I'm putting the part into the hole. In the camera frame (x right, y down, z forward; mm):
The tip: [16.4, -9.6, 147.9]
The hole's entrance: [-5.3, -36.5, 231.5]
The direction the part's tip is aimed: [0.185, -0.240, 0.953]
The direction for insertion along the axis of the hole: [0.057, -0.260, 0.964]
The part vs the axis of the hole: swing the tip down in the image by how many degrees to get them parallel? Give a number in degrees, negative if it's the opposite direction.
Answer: -1

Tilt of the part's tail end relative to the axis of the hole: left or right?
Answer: Left

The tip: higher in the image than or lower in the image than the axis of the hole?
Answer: Lower

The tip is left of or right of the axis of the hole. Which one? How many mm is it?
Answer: Right, 26.6 mm
